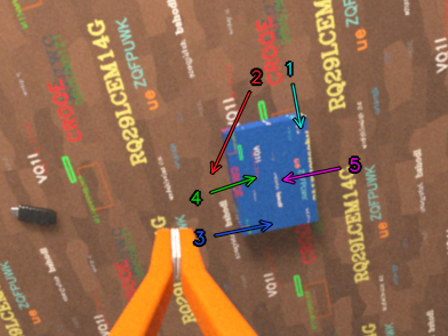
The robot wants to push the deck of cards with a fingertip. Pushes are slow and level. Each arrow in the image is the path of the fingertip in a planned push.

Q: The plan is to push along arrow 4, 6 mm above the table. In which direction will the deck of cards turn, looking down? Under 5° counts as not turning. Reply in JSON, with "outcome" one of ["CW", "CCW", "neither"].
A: {"outcome": "neither"}
